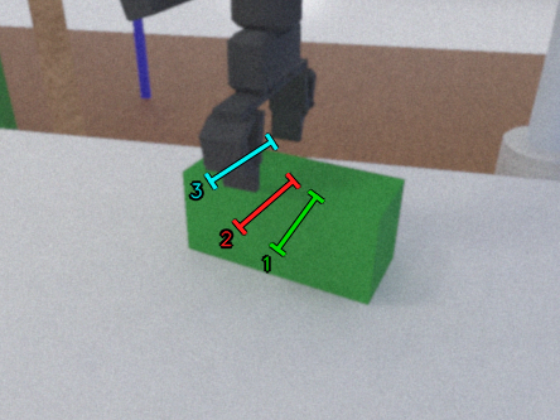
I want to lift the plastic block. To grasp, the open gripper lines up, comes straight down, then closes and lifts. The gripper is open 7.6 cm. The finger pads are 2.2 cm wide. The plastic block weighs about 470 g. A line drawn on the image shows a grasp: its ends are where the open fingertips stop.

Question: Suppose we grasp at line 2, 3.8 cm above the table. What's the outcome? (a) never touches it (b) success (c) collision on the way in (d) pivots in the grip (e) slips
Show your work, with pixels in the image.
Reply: Open fingertips: (239, 227) and (293, 180)
Way in: clear.
The fingers overlap it by 2.5 cm from their tips.
Width at the pads: 6.0 cm
Once gripped, the pads press on it head-on.
Weight: about 470 g
Center of mass: (290, 215), 1.8 cm horizontally from the middle of where it's gripped
The pads can hold that.
Answer: b
